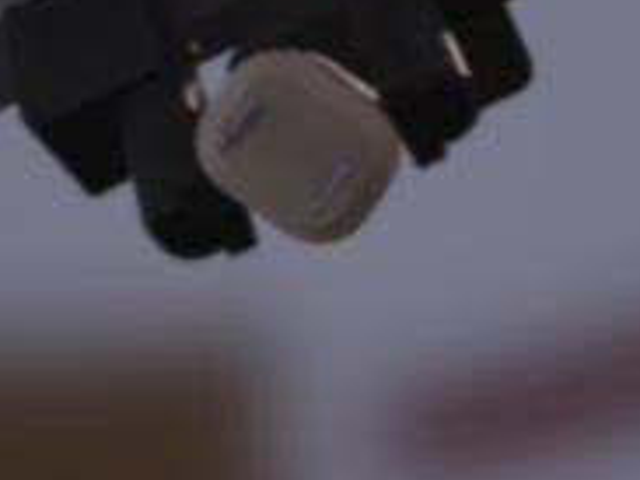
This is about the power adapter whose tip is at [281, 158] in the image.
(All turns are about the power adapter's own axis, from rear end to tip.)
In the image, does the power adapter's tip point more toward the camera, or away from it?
Toward
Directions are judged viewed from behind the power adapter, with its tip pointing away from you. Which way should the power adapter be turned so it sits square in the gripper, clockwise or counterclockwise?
Counterclockwise
